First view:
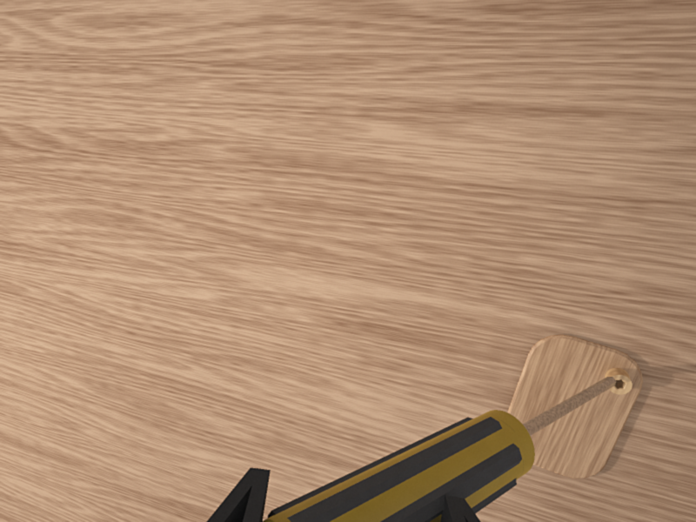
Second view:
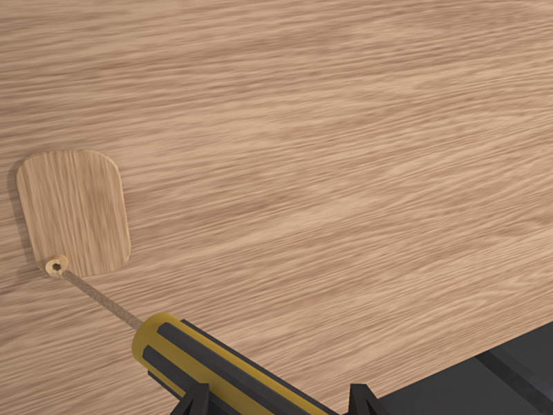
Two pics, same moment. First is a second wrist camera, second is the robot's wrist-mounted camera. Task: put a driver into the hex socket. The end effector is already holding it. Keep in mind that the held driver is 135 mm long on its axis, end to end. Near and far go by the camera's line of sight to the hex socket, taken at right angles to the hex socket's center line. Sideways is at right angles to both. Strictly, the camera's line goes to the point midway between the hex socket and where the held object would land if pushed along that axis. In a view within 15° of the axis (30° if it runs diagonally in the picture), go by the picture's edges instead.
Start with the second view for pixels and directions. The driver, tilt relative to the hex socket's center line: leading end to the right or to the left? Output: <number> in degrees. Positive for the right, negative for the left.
-28
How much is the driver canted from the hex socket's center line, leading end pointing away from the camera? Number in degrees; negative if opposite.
16
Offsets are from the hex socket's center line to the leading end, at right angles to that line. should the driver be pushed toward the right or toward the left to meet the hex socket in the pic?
toward the left
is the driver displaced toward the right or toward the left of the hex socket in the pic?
toward the right
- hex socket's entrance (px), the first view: (619, 384)
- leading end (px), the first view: (611, 380)
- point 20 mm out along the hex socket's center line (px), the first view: (631, 417)
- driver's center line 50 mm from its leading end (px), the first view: (535, 424)
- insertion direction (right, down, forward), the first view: [0.34, -0.27, 0.90]
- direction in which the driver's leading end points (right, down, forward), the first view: [0.78, -0.08, 0.63]
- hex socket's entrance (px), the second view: (56, 267)
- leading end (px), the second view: (65, 273)
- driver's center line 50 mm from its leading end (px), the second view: (129, 319)
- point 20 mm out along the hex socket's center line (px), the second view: (45, 292)
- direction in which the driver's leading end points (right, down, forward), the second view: [-0.78, -0.21, 0.59]
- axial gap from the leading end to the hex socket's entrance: 3.1 mm
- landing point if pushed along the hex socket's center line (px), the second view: (66, 269)
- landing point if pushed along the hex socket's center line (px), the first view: (609, 376)
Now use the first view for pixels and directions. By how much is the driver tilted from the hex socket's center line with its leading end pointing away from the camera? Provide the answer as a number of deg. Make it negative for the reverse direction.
19
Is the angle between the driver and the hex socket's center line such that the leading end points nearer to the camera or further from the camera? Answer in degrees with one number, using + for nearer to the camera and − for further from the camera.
-19
